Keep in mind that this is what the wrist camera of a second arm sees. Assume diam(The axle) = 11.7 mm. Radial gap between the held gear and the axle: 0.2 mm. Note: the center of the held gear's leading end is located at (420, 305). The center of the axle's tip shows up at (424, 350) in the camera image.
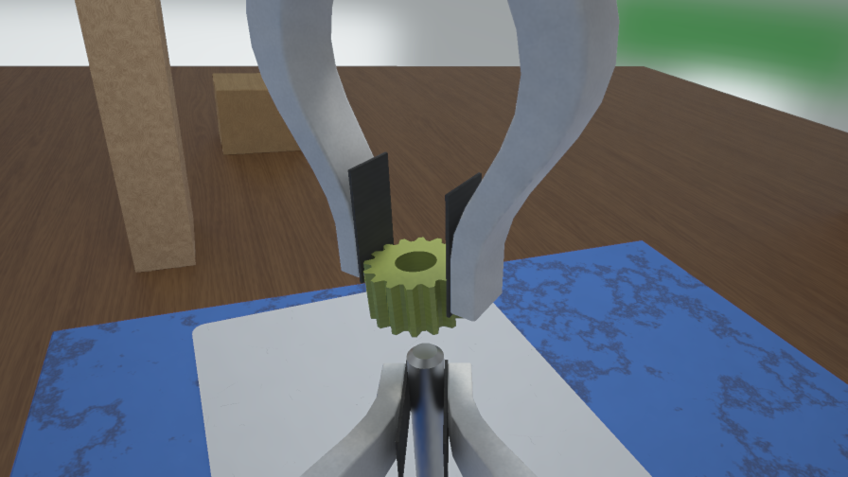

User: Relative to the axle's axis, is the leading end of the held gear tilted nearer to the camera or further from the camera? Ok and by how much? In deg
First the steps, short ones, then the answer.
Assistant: Leading end at (420, 305)
10 mm back along its center line: (417, 277)
If it were straight, that would be at (418, 277)
The difference has a component of 0.6 px further from the camera
At about 1.86 px/mm, that's 0.6 / 1.86 = 0.3 mm
Its back end leans asin(0.3 / 10) = 2° that way, so its leading end points nearer to the camera
=> Nearer, 2°
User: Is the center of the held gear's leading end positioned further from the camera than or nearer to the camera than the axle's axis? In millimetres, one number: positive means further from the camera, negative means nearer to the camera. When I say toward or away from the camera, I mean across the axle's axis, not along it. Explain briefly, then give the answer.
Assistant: Leading end at (420, 305), axle at (424, 350)
Gap along the axis ≈ 15.8 mm
Pushed straight on, it lands at (422, 347)
Its miss has a component of 4.0 px further from the camera
Scale that way ≈ 2.12 px/mm
Offset = 4.0 / 2.12 = 1.9 mm
=> +1.9
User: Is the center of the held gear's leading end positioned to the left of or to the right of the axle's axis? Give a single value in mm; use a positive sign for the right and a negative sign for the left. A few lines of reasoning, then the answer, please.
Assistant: Leading end at (420, 305), axle at (424, 350)
Gap along the axis ≈ 15.8 mm
Pushed straight on, it lands at (422, 347)
Its miss has a component of 1.9 px to the left
Scale that way ≈ 3.21 px/mm
Offset = 1.9 / 3.21 = 0.6 mm
=> -0.6
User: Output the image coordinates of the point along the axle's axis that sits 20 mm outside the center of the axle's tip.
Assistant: (421, 297)
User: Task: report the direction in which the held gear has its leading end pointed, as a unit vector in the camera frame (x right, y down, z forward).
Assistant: [0.08, 0.89, 0.45]
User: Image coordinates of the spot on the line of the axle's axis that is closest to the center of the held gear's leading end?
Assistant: (422, 309)
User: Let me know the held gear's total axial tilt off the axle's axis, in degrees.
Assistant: 2°
